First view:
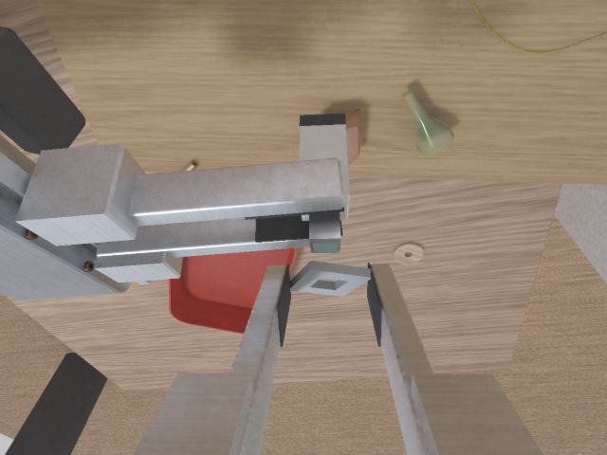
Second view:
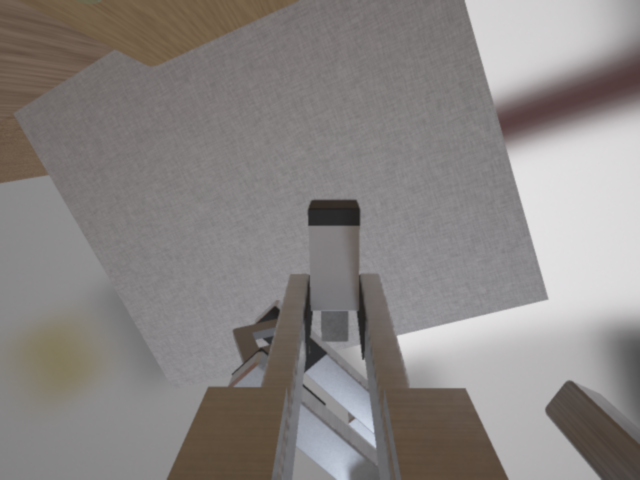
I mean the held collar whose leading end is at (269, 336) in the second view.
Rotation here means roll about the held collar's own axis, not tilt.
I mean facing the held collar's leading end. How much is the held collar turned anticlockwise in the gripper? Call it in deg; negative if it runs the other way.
+25
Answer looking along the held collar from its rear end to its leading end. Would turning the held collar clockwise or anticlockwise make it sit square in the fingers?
Anticlockwise
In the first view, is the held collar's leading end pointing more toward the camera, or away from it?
Away
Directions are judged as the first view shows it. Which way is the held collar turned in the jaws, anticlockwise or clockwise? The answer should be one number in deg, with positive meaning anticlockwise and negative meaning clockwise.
-25
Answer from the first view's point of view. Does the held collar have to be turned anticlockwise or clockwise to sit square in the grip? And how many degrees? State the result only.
25 degrees anticlockwise
